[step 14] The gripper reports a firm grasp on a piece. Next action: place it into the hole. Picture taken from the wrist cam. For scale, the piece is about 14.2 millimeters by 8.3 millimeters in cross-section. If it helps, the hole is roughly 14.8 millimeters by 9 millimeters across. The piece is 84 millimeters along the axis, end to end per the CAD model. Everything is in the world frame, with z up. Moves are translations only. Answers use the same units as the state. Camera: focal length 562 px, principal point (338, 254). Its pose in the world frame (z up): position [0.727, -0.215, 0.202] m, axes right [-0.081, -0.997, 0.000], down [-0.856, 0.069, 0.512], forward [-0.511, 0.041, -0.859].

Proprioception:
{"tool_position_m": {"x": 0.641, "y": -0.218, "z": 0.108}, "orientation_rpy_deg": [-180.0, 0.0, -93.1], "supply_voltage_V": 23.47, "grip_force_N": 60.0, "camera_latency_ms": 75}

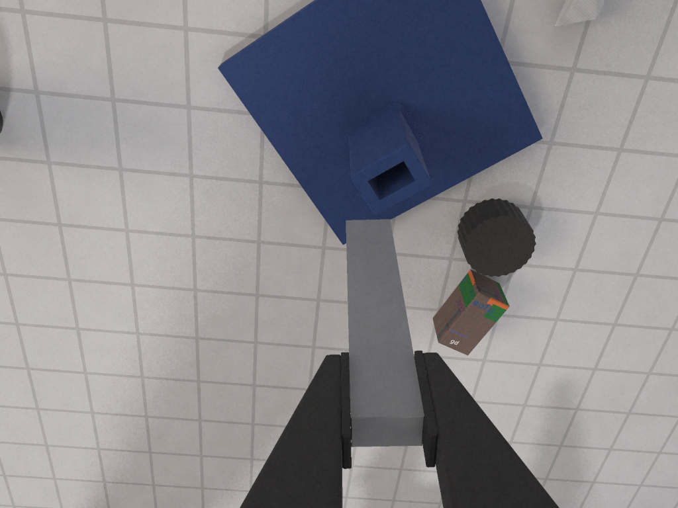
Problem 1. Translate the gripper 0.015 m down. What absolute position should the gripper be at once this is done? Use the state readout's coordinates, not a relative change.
{"x": 0.641, "y": -0.218, "z": 0.093}
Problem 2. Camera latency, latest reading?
75 ms
